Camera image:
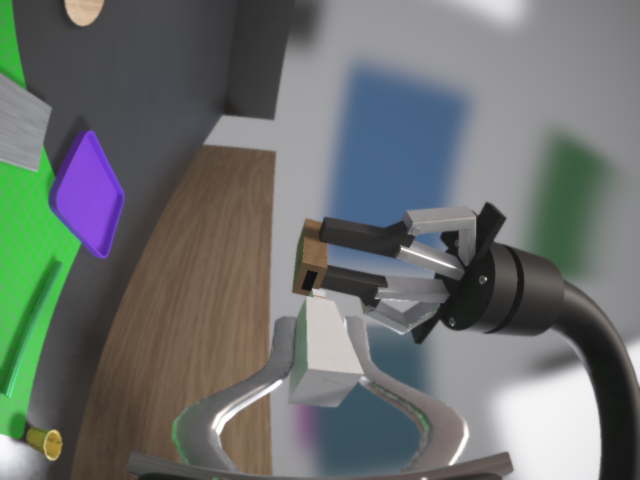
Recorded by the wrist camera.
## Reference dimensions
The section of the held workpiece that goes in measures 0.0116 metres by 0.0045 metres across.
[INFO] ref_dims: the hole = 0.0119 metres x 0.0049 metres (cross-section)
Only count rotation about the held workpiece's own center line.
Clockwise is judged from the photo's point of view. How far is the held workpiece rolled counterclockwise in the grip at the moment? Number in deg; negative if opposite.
-20
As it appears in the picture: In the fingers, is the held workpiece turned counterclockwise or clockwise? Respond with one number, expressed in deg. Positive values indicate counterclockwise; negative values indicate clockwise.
-20
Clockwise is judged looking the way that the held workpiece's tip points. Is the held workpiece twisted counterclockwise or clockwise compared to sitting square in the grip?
Clockwise
